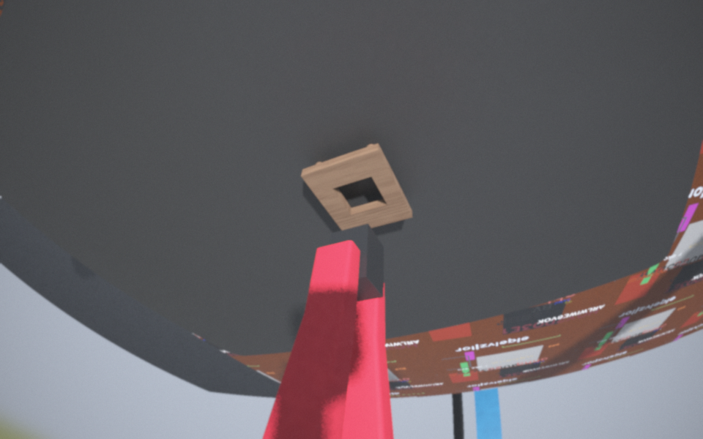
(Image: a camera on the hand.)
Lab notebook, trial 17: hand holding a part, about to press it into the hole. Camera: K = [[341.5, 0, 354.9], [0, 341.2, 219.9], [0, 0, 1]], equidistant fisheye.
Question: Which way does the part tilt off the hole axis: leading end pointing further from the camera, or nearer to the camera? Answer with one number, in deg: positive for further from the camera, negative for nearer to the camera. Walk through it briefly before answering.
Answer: If it were straight, the part would be seen about 52° from end-on
It's seen about 52° from end-on
Its back end leans 52 - 52 = 0°
So: 0
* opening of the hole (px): x=360, y=196
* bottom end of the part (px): x=357, y=240
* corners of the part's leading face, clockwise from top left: x=331, y=233, x=368, y=223, x=383, y=246, x=348, y=254
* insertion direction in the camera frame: [0.05, -0.75, 0.66]

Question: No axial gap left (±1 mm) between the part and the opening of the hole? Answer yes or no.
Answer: no
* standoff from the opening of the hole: 24.8 mm
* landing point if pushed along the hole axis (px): x=360, y=198
